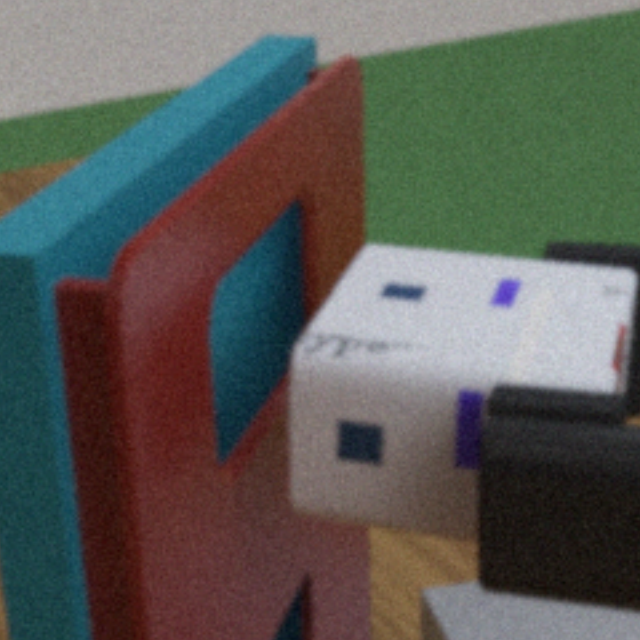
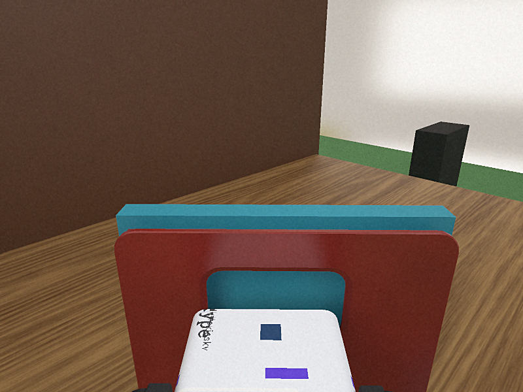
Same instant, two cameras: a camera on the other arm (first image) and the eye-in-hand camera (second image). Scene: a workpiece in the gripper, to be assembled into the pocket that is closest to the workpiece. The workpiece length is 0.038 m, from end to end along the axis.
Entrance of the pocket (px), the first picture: (271, 326)
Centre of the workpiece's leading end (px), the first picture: (330, 371)
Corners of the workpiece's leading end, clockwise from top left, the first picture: (367, 241), (364, 382), (287, 519), (287, 356)
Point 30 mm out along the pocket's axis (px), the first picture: (484, 344)
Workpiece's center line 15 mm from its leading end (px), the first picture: (437, 384)
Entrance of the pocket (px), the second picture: (275, 307)
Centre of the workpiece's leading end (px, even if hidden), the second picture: (265, 339)
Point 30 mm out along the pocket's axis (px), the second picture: (278, 385)
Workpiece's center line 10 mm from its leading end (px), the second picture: (265, 366)
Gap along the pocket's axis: 9.4 mm
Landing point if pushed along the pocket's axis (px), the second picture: (265, 318)
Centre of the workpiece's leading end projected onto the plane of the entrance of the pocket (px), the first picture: (265, 364)

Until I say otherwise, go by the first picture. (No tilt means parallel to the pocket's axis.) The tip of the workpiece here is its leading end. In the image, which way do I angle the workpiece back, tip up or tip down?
Tip down

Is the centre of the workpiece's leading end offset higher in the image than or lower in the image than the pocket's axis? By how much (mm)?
5.5 mm lower

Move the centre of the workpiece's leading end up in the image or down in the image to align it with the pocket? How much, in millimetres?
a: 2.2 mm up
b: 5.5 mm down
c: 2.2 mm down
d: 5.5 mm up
d

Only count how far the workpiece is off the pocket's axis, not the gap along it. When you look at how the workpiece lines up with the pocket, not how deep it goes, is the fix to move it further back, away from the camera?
Yes

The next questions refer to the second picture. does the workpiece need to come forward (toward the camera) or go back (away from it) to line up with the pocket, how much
forward, 4.4 mm
